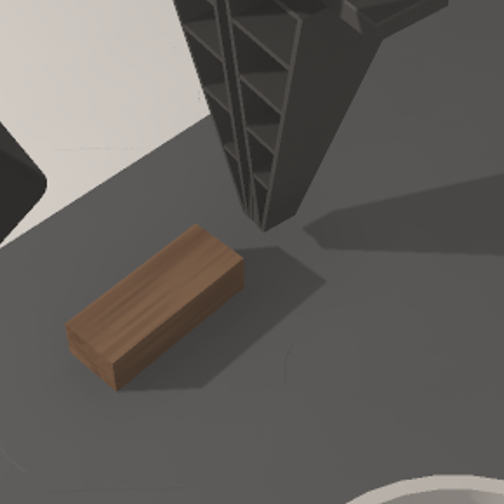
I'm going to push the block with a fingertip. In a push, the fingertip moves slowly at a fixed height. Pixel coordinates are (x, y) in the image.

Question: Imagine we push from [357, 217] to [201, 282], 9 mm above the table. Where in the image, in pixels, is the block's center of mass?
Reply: [157, 305]

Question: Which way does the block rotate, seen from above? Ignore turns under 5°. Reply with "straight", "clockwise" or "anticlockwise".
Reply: straight
